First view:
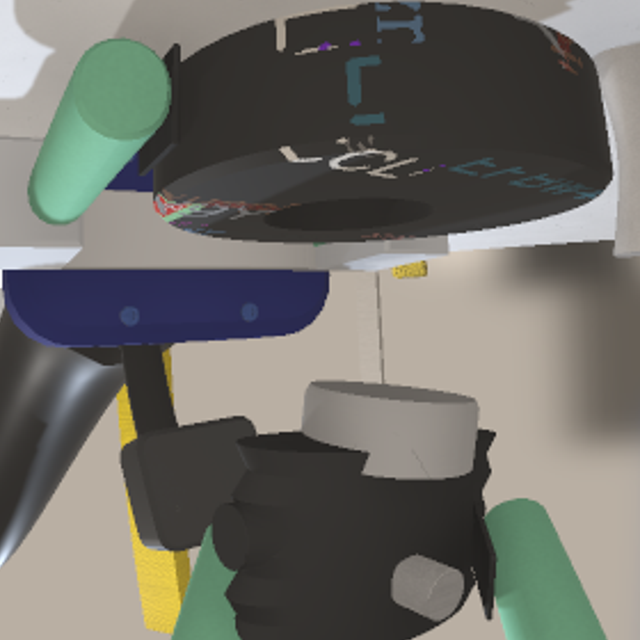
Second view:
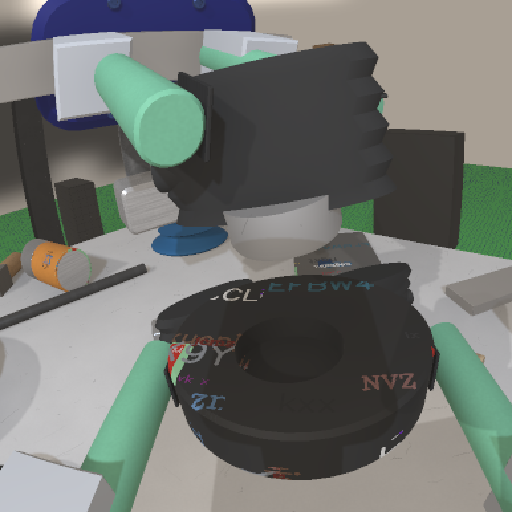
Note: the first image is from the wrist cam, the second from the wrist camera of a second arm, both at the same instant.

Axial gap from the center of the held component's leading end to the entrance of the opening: 26.7 mm
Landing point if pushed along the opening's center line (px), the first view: (381, 209)
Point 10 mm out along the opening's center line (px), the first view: (352, 280)
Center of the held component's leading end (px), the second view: (287, 233)
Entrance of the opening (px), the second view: (289, 345)
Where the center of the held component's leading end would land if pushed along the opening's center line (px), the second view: (294, 330)
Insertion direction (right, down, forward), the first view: [-0.06, -0.99, 0.08]

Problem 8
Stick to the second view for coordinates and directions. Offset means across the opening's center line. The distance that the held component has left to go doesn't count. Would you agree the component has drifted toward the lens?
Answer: No

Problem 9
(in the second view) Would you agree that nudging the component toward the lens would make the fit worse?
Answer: No
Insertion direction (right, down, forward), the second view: [0.06, 0.96, 0.27]

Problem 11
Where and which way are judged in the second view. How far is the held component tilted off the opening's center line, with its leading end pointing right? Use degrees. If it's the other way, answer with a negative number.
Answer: 8

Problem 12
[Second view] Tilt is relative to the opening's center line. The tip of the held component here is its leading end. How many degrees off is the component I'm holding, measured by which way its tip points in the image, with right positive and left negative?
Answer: 8°

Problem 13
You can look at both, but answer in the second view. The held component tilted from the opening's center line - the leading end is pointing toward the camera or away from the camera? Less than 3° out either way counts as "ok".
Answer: Away

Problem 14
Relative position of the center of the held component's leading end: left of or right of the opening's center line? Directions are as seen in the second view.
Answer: Right

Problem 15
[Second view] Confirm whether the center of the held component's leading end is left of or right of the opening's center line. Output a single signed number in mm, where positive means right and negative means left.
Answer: 1.6
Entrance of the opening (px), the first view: (348, 216)
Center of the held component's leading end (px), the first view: (393, 391)
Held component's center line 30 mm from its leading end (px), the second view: (257, 100)

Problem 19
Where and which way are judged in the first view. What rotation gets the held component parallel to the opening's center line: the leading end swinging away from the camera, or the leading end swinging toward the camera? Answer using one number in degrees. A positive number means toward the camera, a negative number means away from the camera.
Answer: 1

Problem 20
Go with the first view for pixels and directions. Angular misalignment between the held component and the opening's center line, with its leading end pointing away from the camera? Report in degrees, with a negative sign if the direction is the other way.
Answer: 1
